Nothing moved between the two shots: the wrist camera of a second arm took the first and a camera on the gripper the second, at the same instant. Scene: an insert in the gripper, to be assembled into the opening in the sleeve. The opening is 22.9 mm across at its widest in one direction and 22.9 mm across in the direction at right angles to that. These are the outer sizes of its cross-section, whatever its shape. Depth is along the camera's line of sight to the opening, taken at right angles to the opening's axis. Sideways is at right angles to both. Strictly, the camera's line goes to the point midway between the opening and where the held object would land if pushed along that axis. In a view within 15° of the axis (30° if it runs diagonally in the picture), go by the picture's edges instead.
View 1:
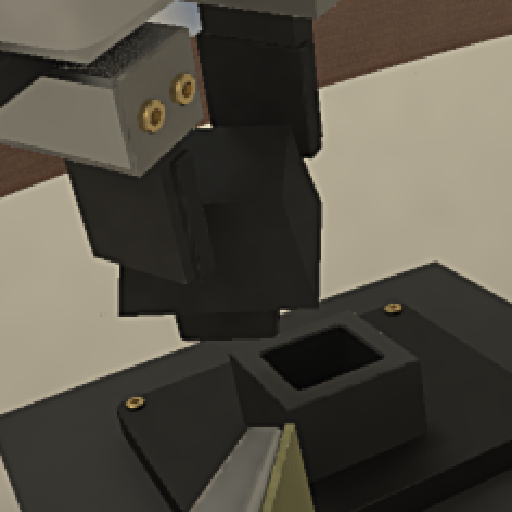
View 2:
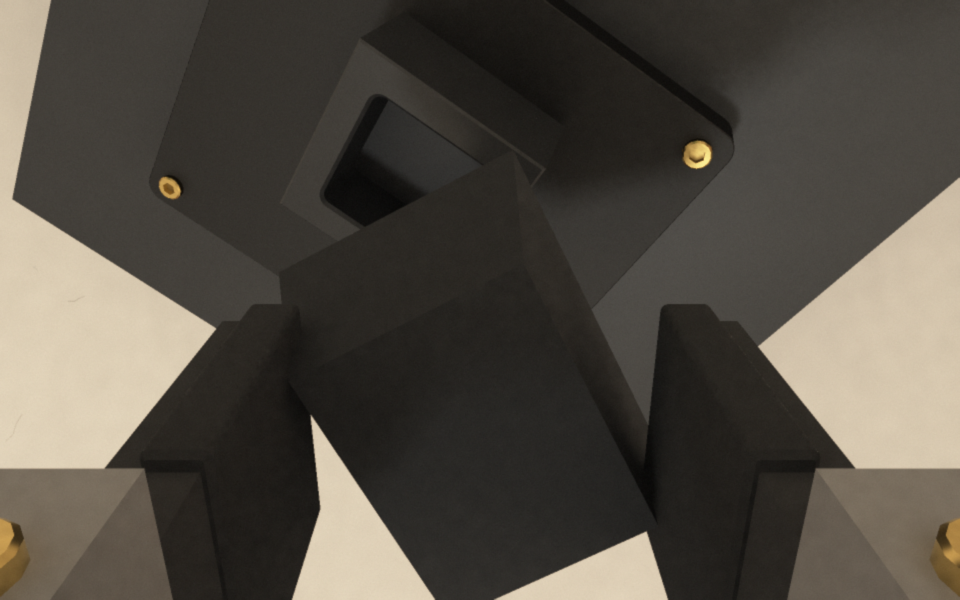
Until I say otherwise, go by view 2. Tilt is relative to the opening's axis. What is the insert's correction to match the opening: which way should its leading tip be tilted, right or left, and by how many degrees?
Right, 7.0 degrees

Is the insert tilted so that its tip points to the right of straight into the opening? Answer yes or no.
no

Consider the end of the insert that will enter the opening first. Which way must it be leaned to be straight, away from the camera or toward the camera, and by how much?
Toward the camera, 20.2°

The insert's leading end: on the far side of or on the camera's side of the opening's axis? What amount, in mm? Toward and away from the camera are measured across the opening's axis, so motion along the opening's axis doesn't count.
Far side, 0.2 mm

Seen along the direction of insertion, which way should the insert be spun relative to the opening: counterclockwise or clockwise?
It should be spun counterclockwise.

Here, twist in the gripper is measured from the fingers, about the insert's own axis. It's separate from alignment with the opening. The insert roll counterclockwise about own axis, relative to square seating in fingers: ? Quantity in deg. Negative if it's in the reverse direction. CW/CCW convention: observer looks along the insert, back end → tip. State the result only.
+27.1

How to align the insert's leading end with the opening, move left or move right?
Left

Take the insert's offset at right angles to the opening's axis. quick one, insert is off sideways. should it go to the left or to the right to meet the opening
to the left
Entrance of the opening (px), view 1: [320, 355]
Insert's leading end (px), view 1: [233, 305]
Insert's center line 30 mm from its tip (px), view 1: [214, 202]
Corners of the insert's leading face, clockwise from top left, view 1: [193, 274], [280, 270], [276, 338], [183, 341]
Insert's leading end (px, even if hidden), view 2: [469, 314]
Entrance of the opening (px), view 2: [403, 188]
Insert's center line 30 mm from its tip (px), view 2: [478, 408]
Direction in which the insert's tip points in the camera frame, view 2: [-0.05, -0.32, 0.95]
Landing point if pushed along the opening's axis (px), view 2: [499, 250]
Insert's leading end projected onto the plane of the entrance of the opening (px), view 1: [248, 382]

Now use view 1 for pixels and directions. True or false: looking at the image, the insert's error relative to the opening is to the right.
False

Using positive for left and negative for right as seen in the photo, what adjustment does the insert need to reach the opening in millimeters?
-18.0 mm
